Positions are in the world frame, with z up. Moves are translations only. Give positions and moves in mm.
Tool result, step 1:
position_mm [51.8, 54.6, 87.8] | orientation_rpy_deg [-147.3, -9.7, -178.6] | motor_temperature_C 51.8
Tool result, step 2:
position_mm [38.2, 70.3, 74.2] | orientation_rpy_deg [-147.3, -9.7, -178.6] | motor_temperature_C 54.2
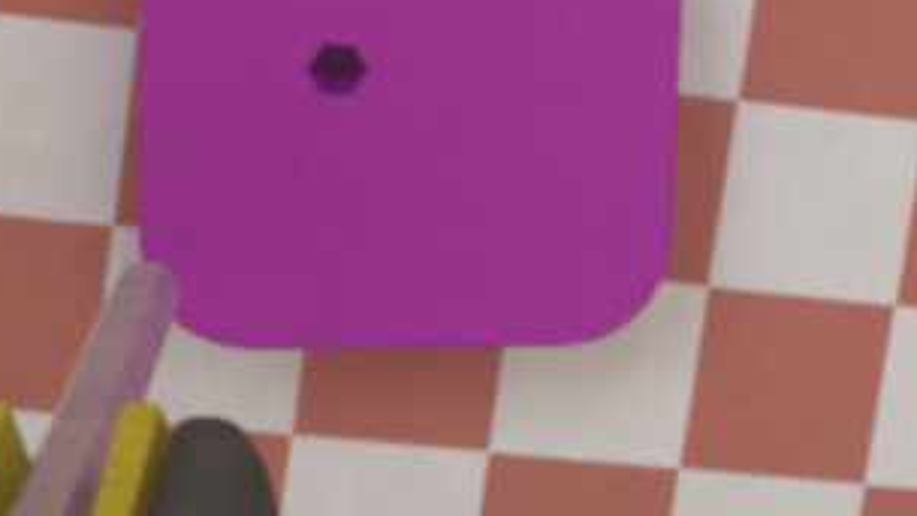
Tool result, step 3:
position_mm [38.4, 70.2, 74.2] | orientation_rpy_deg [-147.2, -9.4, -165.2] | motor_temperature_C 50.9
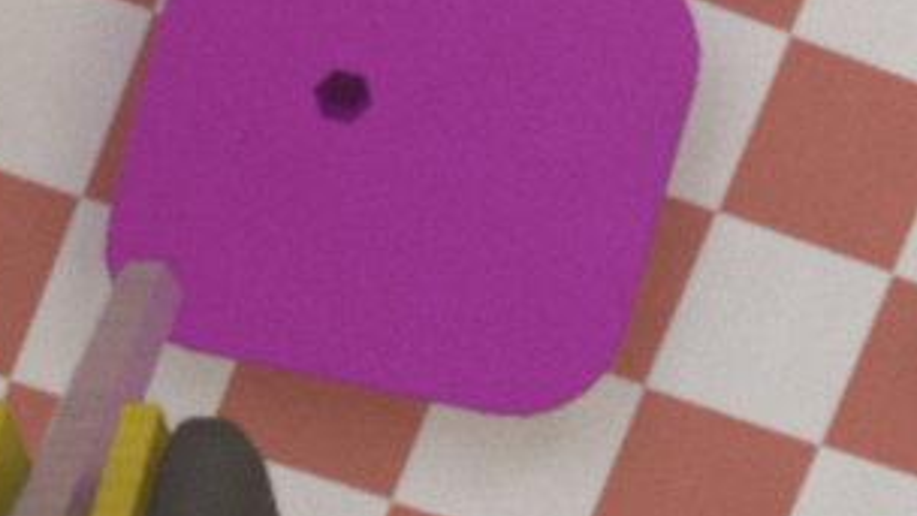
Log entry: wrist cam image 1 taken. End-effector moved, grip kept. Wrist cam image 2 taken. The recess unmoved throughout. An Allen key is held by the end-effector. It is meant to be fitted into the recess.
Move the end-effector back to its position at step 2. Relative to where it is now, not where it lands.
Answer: [-0.2, 0.1, 0.0]

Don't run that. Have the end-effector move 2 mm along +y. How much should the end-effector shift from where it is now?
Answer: [0.0, 2.0, 0.0]

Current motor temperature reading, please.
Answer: 50.9 C
